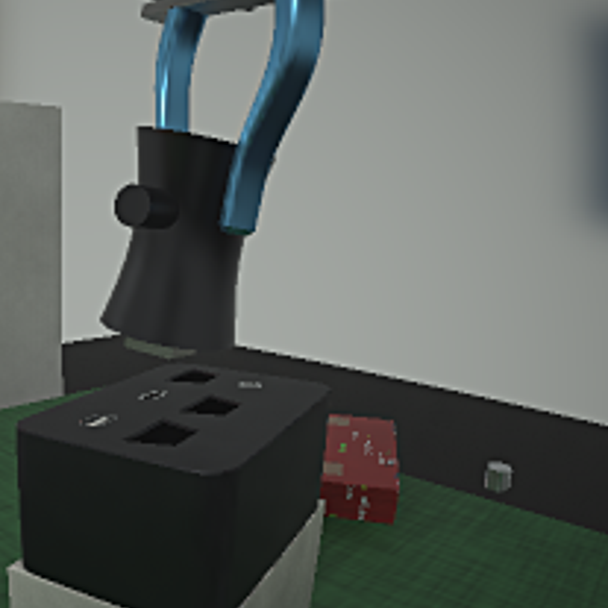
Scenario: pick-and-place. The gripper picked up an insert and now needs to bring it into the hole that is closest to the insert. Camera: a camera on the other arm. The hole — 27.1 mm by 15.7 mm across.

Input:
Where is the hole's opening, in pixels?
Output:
(165, 433)

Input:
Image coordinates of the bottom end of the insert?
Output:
(164, 349)

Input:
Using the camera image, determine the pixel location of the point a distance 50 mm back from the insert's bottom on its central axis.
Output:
(196, 199)

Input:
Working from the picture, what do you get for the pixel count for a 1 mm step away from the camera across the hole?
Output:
0.9

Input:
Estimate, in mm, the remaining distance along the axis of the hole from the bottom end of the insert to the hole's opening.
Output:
30 mm

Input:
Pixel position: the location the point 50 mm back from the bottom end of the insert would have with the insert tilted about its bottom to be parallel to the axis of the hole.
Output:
(167, 196)

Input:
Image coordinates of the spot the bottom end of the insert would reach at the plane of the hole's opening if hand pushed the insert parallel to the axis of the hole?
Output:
(162, 435)

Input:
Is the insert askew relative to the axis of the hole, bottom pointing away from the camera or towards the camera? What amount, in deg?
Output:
Away, 3°

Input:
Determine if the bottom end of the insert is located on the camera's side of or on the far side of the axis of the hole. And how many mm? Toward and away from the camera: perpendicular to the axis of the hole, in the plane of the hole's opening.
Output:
Unclear from this view: somewhere between 12 mm to the camera's side and 2 mm to the far side. A closer look or another angle would help.

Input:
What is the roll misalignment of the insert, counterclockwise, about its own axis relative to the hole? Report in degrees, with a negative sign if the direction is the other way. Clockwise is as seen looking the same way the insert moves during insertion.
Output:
-3

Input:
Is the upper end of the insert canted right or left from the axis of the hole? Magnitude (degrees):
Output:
Right, 11°

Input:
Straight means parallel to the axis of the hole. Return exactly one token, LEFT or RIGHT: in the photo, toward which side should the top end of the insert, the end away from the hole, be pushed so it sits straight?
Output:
LEFT
